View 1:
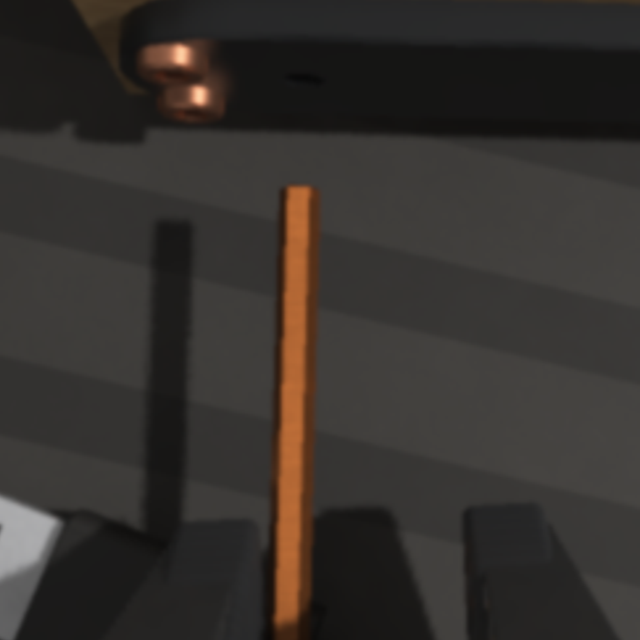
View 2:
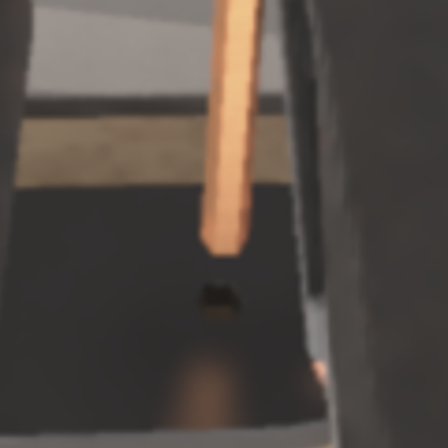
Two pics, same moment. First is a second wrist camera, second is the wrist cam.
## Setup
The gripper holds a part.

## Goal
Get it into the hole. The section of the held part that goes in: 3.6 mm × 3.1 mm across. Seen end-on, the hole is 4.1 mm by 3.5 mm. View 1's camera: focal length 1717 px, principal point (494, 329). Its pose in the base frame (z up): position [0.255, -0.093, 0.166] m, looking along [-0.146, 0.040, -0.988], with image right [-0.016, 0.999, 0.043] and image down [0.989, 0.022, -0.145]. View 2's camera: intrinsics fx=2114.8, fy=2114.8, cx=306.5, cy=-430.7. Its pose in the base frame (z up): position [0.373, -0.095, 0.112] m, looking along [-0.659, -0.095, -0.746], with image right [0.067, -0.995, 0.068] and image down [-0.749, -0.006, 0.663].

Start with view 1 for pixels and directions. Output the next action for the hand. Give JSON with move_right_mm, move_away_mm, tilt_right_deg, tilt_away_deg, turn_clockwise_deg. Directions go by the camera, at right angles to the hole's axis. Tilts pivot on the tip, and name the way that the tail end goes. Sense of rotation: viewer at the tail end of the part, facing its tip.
{"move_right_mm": 0.0, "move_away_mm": 0.0, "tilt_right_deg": 0, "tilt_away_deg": 0, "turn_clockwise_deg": 0}
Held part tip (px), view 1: (299, 188)
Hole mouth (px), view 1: (303, 80)
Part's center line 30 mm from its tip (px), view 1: (290, 538)
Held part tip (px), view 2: (224, 237)
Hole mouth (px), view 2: (219, 301)
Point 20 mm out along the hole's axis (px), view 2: (230, 165)
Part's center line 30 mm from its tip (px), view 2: (239, 7)
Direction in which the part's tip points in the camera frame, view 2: [-0.06, 0.75, 0.66]
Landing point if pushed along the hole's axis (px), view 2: (219, 301)
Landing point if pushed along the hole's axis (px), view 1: (303, 80)
